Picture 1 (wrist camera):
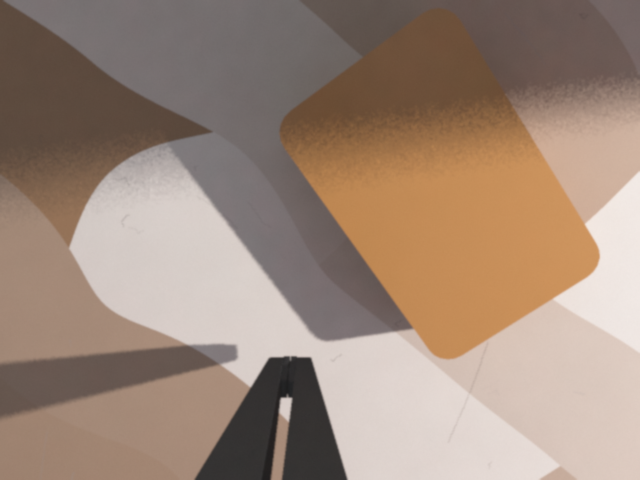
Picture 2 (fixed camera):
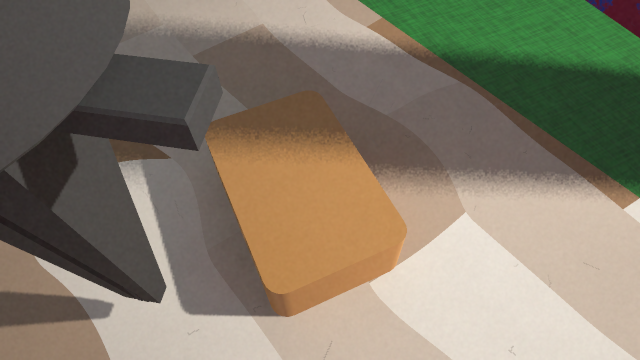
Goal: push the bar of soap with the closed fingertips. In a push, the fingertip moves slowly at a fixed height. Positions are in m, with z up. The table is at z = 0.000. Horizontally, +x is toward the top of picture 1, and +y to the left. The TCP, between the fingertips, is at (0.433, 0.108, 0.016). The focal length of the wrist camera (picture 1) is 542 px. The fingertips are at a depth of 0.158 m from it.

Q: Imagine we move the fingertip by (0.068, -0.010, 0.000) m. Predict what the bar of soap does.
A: It slides, and turns clockwise by about 20° (seen from above).
